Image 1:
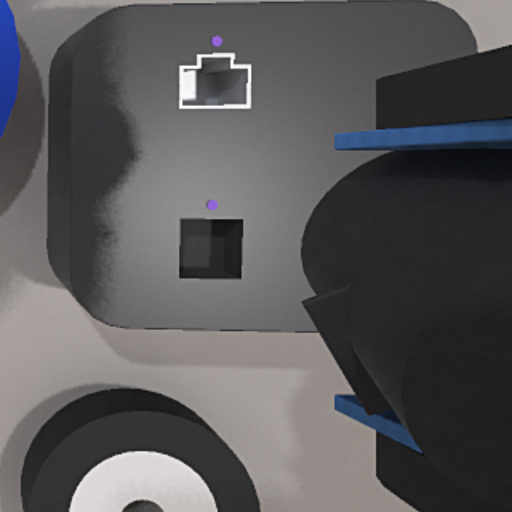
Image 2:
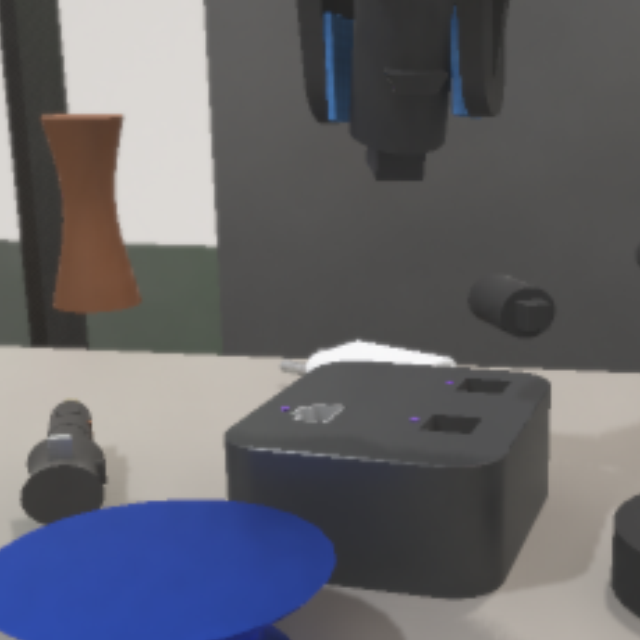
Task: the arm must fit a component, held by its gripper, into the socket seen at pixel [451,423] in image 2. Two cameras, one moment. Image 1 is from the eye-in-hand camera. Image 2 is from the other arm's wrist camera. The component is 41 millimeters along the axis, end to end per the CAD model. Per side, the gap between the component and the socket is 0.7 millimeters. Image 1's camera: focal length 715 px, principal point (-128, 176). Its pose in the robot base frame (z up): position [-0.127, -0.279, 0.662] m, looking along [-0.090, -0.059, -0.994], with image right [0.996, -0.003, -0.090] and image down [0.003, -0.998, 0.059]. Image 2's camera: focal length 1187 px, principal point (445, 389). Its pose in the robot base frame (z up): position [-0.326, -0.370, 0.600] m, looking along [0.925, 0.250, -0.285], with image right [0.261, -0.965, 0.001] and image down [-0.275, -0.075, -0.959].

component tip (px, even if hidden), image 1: (397, 216)
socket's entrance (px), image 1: (210, 248)
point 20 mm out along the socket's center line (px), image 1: (254, 267)
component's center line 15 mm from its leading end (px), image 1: (450, 256)
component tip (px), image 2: (394, 172)
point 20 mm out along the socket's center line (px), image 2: (451, 340)
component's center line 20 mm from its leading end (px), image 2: (400, 83)
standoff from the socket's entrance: 57.7 mm
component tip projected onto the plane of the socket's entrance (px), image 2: (397, 419)
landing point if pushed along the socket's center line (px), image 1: (212, 183)

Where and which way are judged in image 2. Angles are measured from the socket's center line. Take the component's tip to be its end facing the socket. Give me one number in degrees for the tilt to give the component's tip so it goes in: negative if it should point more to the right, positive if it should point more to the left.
-5°

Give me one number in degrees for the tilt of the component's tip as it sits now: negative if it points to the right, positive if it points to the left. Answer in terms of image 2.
+5°

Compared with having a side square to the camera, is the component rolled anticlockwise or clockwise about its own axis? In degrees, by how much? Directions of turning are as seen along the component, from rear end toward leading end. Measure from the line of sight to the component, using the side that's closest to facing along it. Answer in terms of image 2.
14 deg anticlockwise

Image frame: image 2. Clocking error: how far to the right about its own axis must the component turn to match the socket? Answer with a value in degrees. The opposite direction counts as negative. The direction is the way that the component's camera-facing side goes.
-31

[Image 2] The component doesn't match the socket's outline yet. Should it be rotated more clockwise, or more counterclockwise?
It should be rotated more clockwise.

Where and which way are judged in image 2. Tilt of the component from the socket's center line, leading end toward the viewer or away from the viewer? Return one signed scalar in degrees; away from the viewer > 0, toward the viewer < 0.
16

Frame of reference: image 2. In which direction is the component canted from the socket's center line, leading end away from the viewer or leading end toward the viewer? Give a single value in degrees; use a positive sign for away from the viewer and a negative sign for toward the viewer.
16

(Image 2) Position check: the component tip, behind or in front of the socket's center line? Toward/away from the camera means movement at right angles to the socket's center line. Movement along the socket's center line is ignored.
behind

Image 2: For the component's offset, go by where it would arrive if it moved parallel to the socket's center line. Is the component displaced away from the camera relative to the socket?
Yes

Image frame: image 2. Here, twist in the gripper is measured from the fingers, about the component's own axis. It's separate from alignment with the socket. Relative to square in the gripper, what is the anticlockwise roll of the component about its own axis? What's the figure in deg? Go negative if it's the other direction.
28
